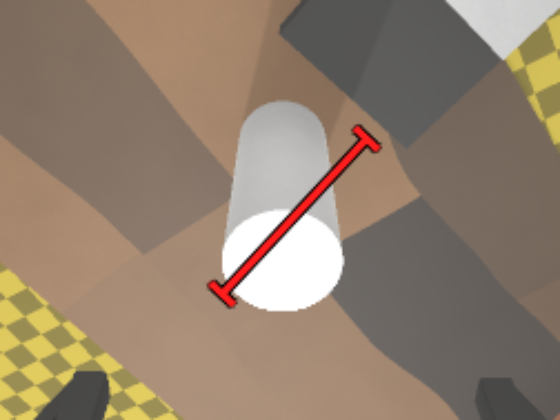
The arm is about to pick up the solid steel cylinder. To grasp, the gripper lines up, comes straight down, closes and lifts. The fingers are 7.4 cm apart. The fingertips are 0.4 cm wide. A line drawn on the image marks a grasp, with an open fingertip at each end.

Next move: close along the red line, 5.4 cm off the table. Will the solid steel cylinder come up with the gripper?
Yes.
